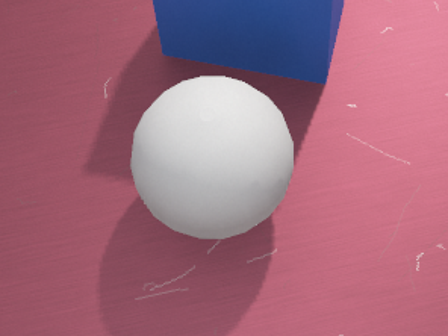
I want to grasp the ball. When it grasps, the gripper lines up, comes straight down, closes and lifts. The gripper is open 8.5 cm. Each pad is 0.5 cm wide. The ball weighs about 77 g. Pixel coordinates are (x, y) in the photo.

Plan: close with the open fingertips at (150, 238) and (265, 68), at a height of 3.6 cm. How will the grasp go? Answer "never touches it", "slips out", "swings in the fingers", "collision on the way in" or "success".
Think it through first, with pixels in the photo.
Way in: clear.
The fingers overlap it by 2.7 cm from their tips.
Width at the pads: 6.1 cm
Once gripped, the pads press on it about 10° from head-on.
Weight: about 77 g
Center of mass: (213, 157), 0.1 cm horizontally from the middle of where it's gripped
The pads can hold that.
Answer: success
